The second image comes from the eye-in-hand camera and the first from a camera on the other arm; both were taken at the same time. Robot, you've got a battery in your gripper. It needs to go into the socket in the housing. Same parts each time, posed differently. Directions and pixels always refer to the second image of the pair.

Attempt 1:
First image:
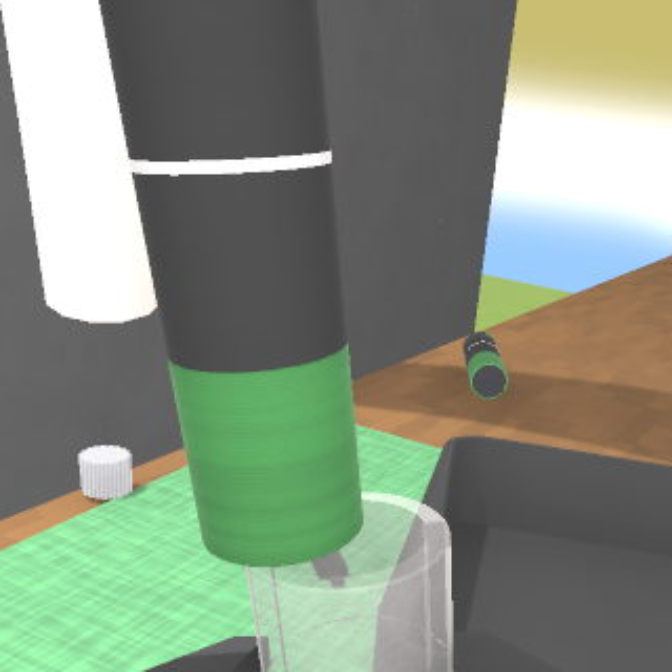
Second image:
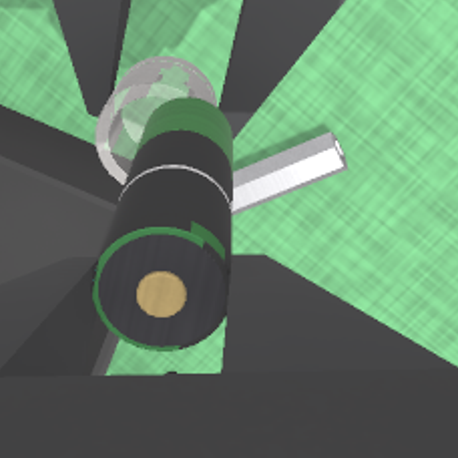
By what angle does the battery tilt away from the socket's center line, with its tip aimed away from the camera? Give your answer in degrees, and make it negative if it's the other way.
0

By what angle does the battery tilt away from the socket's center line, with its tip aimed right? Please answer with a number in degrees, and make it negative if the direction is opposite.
-1

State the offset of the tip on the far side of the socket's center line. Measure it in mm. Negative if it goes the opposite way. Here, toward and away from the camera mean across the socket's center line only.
-3.6

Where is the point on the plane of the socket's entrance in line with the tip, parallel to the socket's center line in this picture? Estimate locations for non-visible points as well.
(188, 135)

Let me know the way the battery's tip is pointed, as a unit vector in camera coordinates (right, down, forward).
[-0.02, -0.30, 0.95]

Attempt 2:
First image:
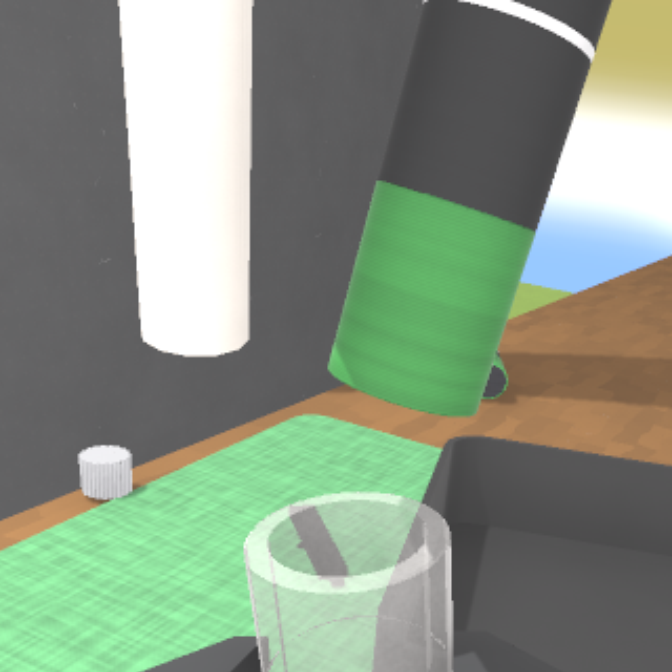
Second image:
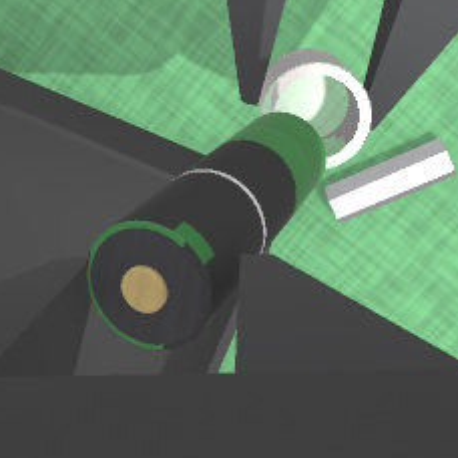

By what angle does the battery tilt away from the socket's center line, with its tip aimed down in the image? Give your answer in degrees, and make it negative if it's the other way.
-3

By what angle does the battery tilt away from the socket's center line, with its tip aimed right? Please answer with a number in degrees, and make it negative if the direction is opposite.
20

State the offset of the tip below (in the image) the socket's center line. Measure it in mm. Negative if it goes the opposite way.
5.3

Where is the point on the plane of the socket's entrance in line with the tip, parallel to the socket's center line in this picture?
(279, 137)

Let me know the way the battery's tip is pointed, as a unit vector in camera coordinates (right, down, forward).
[0.33, -0.24, 0.91]

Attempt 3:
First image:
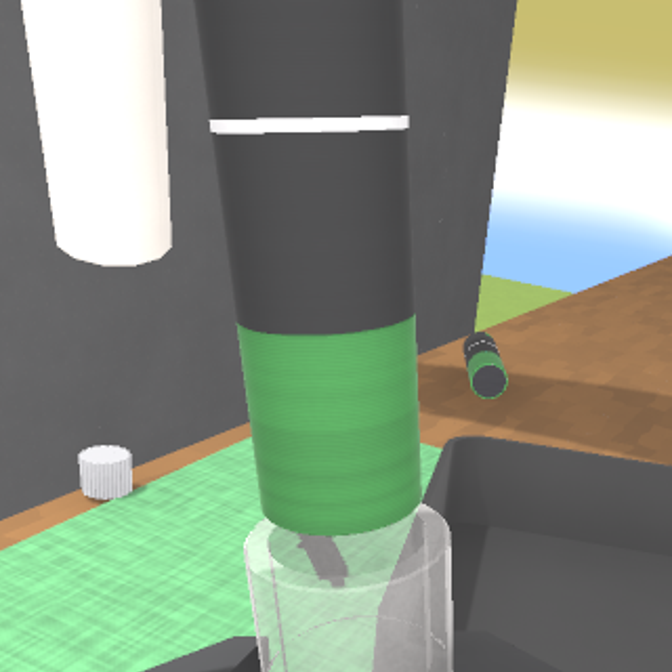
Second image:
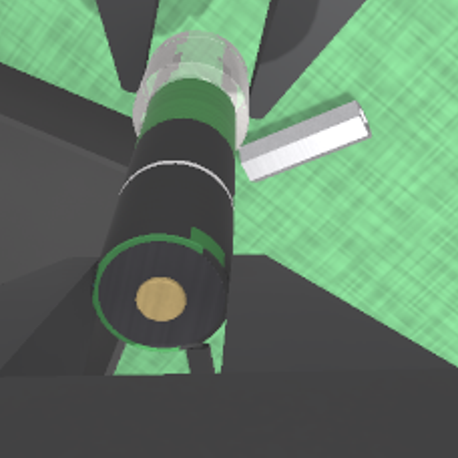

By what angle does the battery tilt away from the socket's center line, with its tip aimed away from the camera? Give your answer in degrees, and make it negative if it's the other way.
-1

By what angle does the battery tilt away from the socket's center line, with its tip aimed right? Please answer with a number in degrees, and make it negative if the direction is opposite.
0

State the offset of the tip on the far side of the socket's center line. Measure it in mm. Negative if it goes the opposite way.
-2.0

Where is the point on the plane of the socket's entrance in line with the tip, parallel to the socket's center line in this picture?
(192, 110)

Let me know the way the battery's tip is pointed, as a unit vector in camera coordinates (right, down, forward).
[0.00, -0.37, 0.93]
